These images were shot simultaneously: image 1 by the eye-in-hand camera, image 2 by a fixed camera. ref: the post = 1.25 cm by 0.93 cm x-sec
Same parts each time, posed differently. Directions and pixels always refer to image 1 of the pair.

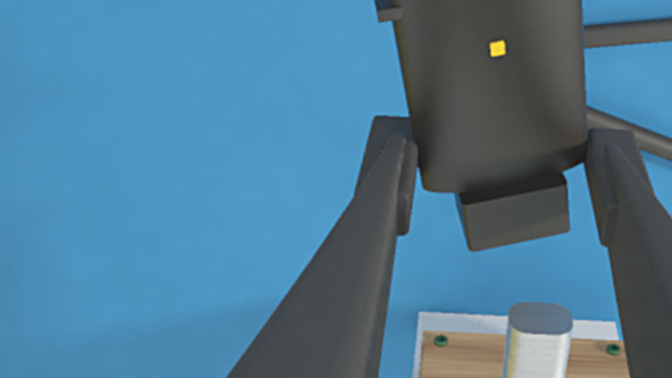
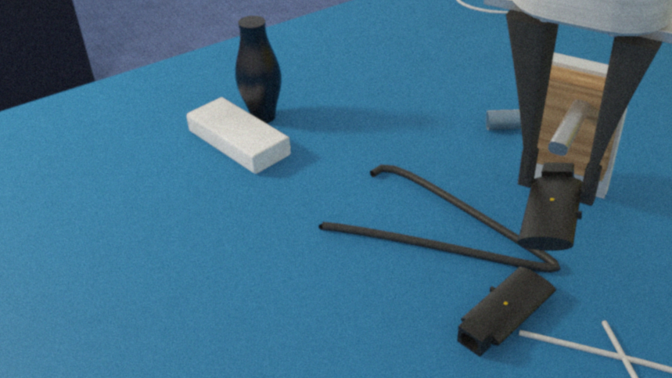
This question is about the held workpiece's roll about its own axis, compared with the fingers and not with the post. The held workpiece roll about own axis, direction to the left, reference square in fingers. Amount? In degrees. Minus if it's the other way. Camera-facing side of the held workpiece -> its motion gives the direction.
-11
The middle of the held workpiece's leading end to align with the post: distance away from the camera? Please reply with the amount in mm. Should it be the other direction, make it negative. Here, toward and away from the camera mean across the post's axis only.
-1.2
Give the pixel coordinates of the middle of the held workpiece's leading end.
(511, 217)
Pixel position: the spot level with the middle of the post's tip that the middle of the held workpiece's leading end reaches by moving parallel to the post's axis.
(502, 308)
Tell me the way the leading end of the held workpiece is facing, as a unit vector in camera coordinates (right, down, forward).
[0.11, 0.83, 0.55]

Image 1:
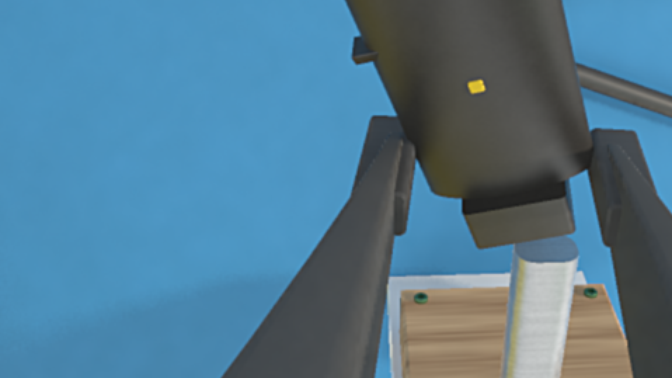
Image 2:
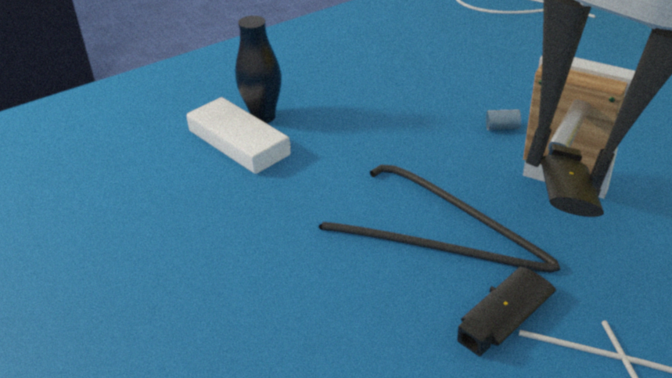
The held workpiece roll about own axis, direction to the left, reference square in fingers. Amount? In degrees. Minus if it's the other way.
-3
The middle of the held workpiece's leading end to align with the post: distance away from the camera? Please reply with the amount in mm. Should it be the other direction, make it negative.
2.9
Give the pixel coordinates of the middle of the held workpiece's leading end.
(523, 209)
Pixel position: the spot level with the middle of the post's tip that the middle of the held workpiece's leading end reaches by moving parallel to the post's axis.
(518, 253)
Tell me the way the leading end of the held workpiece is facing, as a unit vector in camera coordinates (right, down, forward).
[0.24, 0.66, 0.71]
